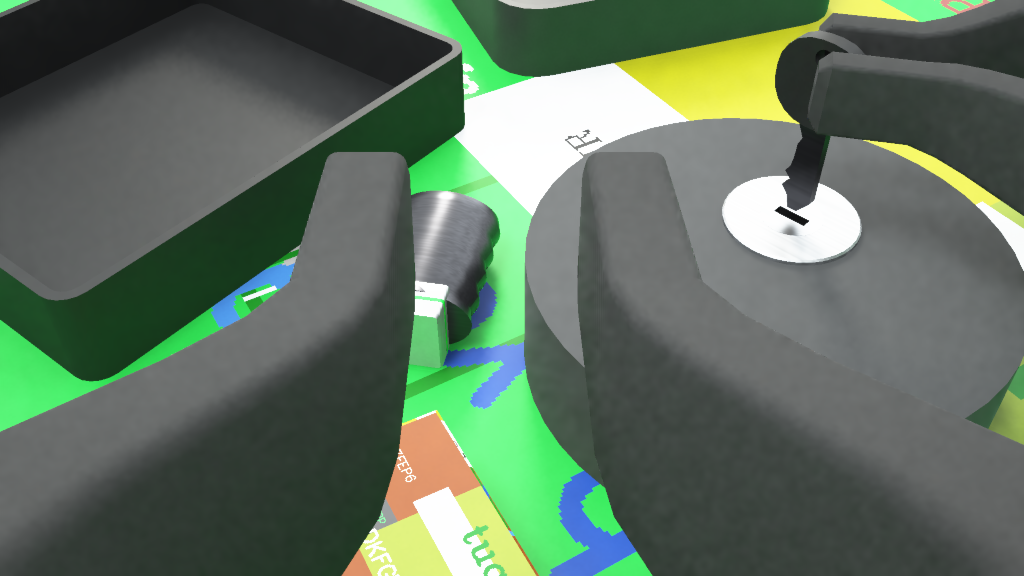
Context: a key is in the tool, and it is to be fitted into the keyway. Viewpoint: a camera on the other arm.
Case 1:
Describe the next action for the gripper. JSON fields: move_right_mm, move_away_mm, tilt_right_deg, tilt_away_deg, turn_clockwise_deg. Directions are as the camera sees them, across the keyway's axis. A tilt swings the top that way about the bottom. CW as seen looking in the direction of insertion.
{"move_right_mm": -0.1, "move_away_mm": 0.1, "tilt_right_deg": 0, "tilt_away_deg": 0, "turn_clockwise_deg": 0}

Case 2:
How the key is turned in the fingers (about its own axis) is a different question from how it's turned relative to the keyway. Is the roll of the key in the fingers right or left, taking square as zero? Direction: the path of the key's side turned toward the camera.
left

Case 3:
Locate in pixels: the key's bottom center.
[794, 206]

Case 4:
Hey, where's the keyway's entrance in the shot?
[791, 216]

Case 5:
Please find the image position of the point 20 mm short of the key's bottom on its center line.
[813, 126]

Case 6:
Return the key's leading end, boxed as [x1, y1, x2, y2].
[786, 202, 801, 211]

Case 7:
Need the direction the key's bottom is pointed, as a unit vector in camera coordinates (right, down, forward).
[0.00, 0.73, 0.68]

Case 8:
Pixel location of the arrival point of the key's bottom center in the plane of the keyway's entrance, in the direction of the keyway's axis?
[791, 216]

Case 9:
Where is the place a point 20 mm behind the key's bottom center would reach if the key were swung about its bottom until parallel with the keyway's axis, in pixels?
[813, 126]
